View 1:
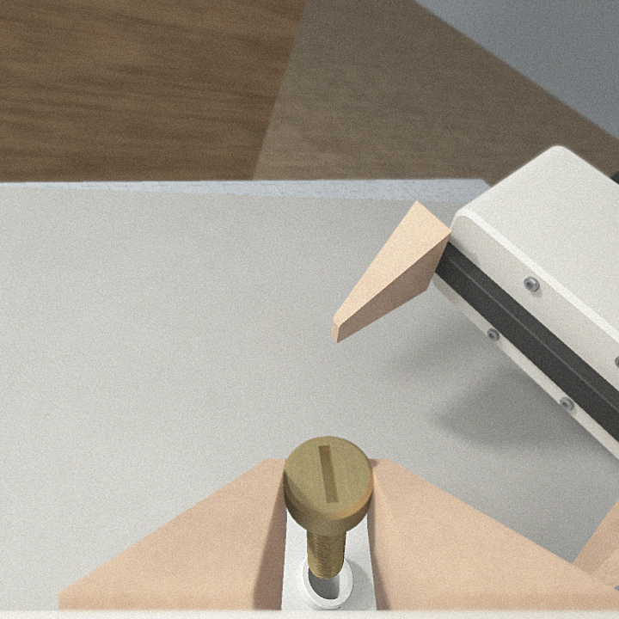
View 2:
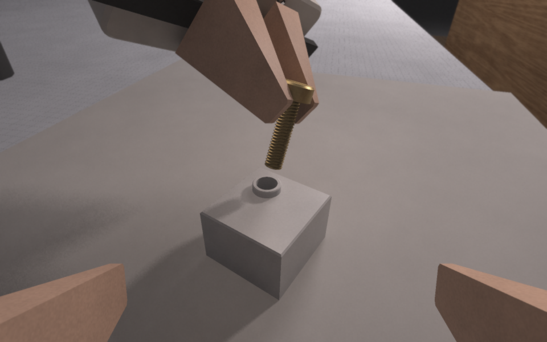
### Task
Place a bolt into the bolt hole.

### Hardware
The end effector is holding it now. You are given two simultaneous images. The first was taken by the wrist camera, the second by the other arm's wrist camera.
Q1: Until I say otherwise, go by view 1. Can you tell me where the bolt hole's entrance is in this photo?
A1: [328, 576]
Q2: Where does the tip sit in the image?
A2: [325, 560]
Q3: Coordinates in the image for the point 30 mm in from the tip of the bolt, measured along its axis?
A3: [327, 491]
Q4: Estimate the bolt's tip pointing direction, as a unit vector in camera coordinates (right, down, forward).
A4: [0.00, 0.74, 0.68]
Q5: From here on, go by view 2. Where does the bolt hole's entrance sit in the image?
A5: [266, 183]
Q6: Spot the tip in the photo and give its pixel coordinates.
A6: [273, 166]
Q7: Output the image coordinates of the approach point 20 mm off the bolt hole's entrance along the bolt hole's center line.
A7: [267, 143]
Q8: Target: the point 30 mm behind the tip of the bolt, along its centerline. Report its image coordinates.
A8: [292, 98]
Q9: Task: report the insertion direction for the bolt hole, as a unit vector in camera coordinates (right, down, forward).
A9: [-0.02, 0.82, 0.57]
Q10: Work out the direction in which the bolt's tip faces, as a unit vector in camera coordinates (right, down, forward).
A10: [-0.26, 0.91, 0.33]
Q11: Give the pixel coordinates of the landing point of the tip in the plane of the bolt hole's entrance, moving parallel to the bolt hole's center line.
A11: [272, 180]
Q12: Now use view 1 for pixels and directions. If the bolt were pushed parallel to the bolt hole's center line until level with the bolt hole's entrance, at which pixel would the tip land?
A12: [313, 572]
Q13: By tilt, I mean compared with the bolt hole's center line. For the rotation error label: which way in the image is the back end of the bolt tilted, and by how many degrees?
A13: Left, 20°
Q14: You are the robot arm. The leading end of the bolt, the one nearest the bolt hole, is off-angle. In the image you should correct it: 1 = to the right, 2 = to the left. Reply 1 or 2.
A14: 2
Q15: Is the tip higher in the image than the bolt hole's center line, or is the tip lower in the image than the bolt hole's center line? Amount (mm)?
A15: 0 mm
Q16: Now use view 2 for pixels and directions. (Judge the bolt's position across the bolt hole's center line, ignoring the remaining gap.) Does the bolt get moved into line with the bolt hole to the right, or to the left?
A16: left
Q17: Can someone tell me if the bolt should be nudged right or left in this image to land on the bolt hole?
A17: It should be nudged left.
